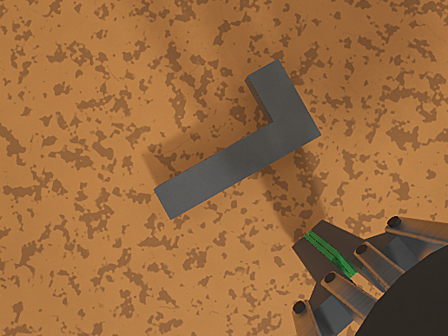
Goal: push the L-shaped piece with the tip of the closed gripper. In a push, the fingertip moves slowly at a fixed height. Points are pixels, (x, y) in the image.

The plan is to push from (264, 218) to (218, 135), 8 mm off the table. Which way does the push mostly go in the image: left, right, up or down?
up

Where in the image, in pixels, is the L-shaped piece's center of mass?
(245, 145)

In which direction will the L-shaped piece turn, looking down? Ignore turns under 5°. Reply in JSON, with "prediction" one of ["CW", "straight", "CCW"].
{"prediction": "CW"}
